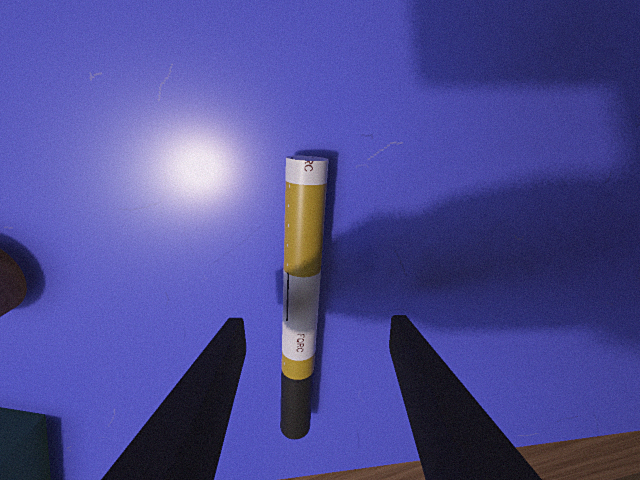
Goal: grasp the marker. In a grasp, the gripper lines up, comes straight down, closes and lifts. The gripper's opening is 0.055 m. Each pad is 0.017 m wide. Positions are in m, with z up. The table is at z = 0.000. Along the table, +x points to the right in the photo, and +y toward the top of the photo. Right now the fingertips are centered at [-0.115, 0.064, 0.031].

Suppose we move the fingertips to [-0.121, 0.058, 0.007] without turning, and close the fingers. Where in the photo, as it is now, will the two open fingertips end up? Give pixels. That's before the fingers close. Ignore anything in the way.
[243, 309] and [364, 307]

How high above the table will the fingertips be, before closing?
0.007 m

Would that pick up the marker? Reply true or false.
true

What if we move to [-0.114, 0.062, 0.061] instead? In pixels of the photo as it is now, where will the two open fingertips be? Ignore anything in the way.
[228, 404] and [417, 401]
